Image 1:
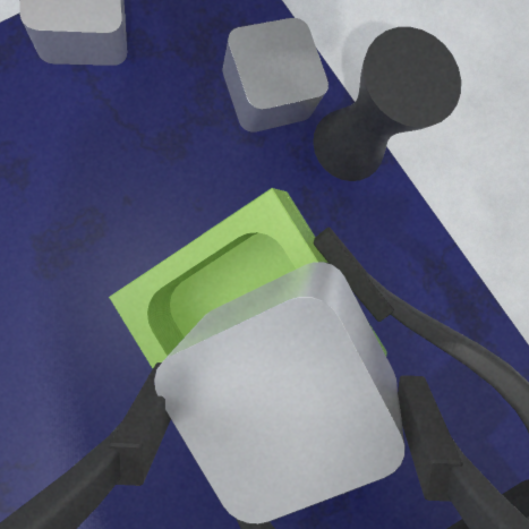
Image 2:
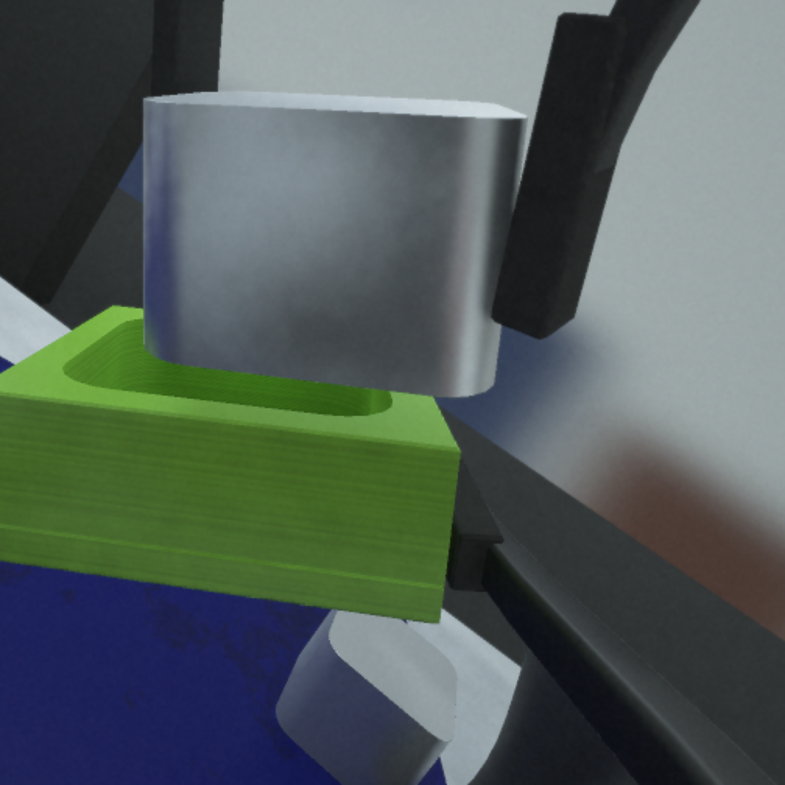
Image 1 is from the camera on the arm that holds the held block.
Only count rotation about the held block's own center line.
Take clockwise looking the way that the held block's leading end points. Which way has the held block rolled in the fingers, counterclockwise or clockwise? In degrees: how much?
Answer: Counterclockwise, 31.0°
